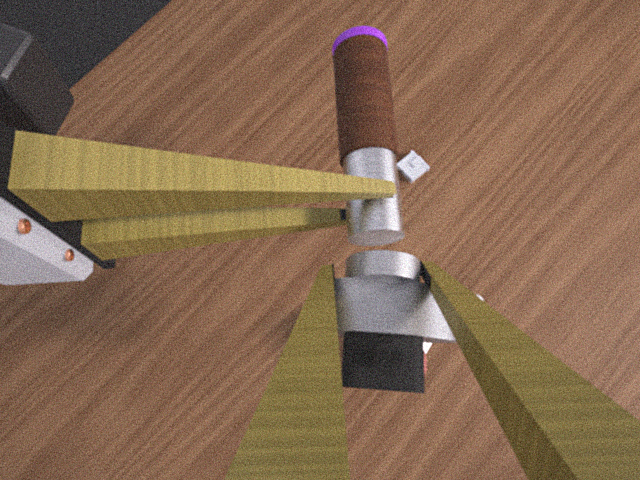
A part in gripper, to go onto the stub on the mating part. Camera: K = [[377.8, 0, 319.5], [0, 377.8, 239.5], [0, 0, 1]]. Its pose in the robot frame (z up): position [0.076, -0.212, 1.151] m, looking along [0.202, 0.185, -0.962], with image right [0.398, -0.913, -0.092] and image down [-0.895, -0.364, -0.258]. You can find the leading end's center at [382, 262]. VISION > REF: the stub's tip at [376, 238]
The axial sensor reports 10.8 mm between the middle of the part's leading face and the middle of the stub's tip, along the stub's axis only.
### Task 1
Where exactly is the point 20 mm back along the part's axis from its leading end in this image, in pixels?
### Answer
[381, 310]

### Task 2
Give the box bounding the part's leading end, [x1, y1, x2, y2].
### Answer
[345, 249, 420, 272]

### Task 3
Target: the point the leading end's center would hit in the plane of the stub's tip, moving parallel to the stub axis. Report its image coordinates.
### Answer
[380, 237]

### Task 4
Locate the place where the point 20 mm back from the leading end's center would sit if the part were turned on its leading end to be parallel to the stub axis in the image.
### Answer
[386, 310]

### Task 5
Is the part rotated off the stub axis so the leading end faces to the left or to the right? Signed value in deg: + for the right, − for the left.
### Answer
6

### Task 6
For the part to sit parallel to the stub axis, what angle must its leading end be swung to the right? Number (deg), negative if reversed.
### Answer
-6

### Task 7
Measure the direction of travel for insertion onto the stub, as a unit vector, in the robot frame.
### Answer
[0.90, 0.44, -0.02]

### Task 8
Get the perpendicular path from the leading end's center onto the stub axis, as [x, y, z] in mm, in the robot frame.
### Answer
[-0.8, 1.5, -1.1]

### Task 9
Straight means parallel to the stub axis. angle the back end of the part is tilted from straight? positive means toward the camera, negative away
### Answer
+5°

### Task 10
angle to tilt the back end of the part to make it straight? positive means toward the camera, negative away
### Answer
-5°
